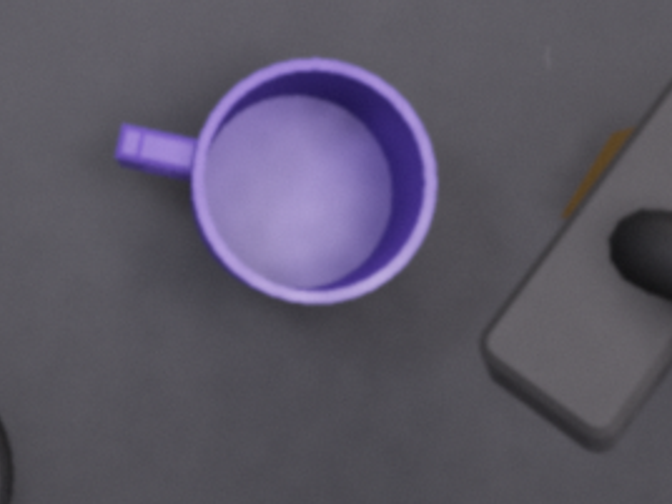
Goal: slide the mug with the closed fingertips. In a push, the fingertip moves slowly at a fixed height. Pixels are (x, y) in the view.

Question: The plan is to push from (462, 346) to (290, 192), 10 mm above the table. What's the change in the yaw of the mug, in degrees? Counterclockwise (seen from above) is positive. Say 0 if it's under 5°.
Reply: 0
